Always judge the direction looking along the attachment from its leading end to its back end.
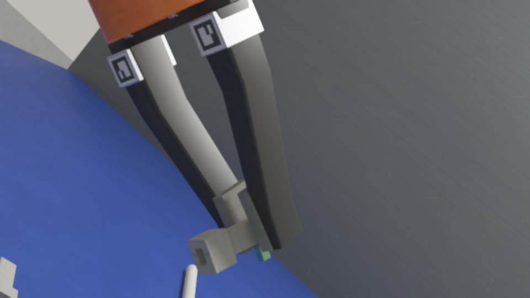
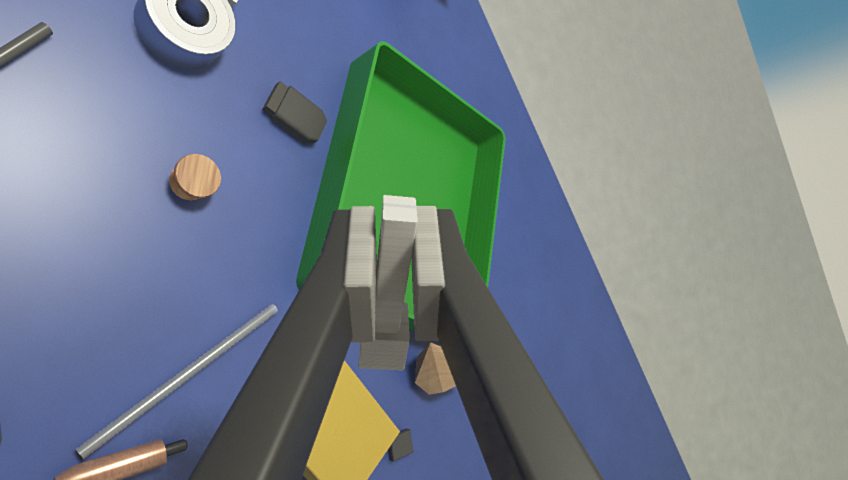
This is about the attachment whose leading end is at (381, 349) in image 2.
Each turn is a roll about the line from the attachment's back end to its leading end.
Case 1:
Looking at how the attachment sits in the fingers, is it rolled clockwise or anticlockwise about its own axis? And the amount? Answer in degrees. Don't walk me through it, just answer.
0 deg
